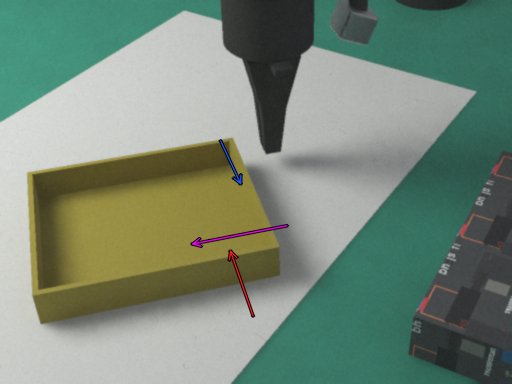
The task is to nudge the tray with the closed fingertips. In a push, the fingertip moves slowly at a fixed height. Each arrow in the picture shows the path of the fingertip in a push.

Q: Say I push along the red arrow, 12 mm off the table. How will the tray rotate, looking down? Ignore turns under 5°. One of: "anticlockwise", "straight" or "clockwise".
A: anticlockwise
